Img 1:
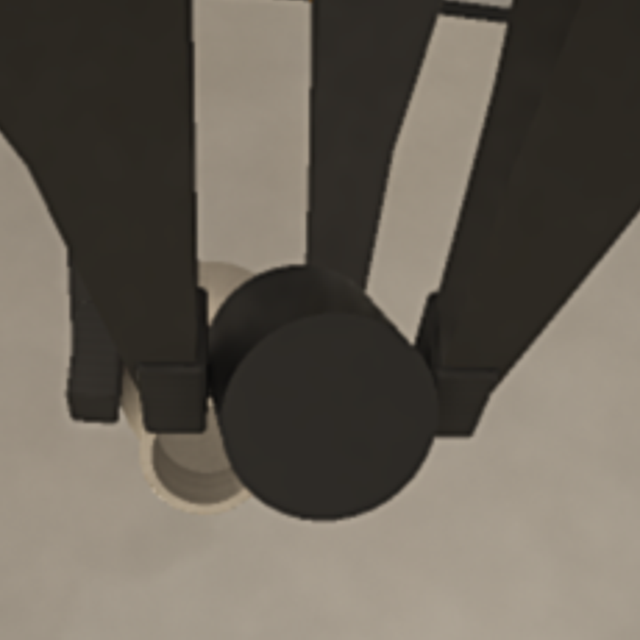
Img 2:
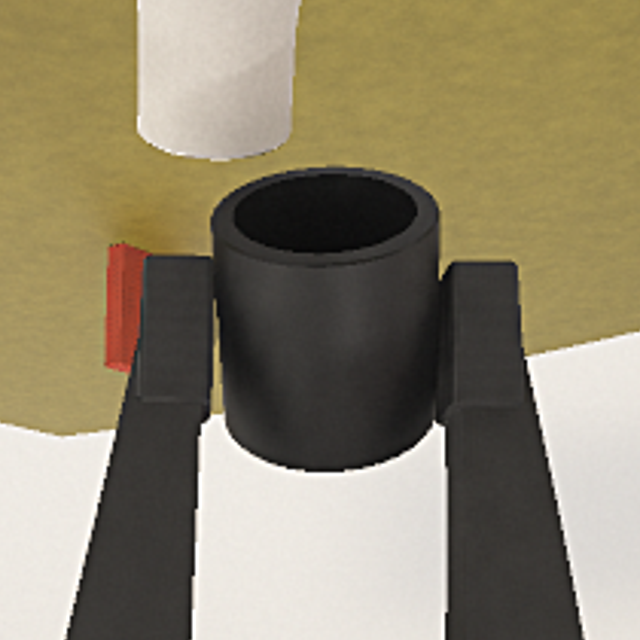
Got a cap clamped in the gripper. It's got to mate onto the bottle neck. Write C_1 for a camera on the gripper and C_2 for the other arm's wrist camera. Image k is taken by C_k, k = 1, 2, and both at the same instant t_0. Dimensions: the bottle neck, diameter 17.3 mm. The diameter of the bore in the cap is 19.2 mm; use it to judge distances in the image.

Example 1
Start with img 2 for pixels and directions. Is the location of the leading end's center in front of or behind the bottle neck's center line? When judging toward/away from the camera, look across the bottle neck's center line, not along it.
in front
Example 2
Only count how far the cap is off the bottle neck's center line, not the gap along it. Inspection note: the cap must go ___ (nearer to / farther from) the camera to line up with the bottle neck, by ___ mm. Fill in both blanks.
Farther from, 14 mm
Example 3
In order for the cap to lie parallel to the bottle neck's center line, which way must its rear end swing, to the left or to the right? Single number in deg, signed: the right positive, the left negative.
-6
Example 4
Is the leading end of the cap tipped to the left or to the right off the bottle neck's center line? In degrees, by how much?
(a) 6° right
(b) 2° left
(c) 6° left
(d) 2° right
c
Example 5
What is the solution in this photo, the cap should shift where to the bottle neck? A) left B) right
A
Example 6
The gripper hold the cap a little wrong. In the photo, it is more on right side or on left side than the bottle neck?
Right side
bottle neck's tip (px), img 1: (204, 456)
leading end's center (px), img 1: (296, 355)
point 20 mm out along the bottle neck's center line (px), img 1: (200, 517)
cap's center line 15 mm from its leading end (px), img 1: (316, 392)
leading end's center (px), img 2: (324, 211)
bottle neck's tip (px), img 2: (213, 131)
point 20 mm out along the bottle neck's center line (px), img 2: (207, 287)
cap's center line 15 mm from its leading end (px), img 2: (328, 335)
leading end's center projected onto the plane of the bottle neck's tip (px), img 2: (326, 187)
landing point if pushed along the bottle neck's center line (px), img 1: (295, 349)
